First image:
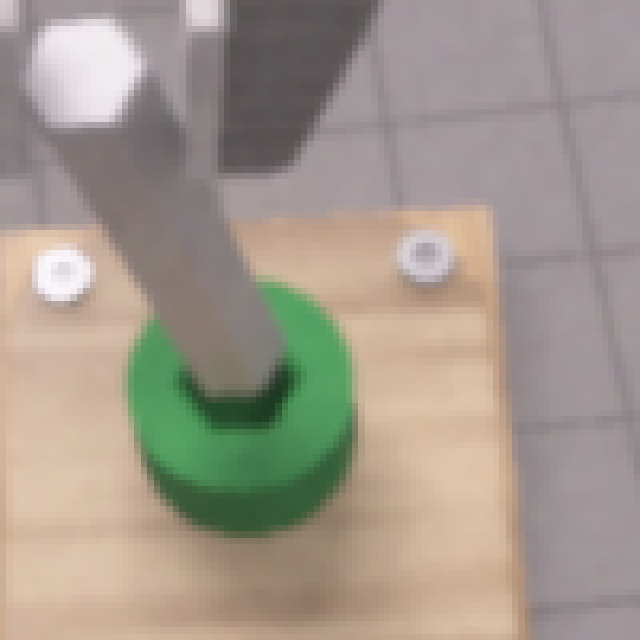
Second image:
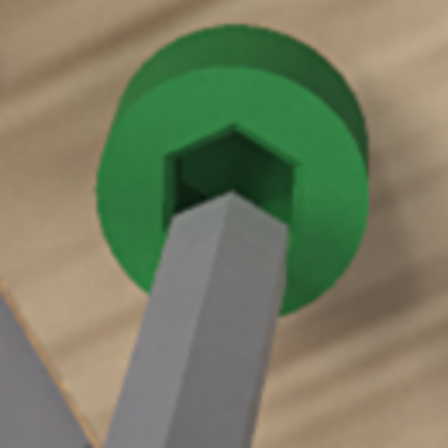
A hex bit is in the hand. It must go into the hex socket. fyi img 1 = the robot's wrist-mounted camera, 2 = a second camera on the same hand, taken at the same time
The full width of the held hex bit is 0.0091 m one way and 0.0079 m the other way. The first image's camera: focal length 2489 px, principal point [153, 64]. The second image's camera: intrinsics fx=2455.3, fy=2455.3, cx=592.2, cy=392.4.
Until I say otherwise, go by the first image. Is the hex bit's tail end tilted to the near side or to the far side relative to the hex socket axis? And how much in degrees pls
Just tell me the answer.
Near side, 4°
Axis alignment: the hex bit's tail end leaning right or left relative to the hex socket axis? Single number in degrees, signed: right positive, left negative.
-7
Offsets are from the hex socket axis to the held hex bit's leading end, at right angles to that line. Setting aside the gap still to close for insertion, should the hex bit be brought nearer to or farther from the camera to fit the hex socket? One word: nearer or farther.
farther
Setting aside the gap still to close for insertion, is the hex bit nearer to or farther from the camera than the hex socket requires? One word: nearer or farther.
nearer
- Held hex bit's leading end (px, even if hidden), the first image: [234, 349]
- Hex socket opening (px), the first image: [240, 381]
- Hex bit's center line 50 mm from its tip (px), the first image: [103, 114]
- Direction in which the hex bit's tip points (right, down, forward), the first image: [0.20, 0.41, 0.89]
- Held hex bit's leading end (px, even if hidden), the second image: [230, 247]
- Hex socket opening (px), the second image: [233, 198]
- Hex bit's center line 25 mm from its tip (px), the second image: [183, 432]
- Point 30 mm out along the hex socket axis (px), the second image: [208, 352]
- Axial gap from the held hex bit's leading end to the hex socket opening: 8.6 mm
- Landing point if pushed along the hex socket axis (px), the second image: [236, 207]
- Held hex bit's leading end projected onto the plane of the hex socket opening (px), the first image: [239, 389]
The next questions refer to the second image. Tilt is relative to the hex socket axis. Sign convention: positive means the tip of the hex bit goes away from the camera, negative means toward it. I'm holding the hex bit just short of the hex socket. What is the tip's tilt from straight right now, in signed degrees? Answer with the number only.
-8
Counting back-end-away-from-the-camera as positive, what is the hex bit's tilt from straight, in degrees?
8 degrees
